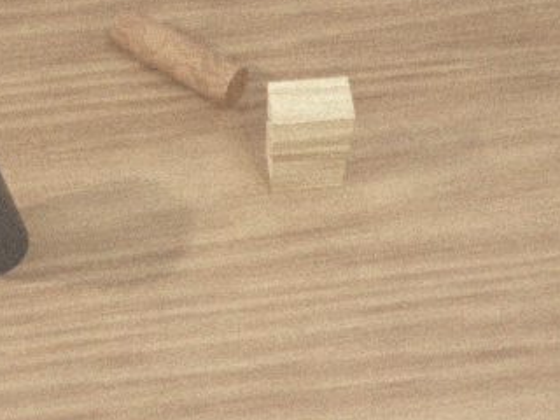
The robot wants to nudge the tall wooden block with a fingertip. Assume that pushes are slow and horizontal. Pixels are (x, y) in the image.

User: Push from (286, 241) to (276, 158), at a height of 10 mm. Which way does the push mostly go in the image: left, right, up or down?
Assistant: up

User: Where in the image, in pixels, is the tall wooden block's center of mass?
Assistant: (307, 137)

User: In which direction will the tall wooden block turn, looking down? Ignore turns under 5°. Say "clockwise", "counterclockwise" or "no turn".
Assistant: clockwise
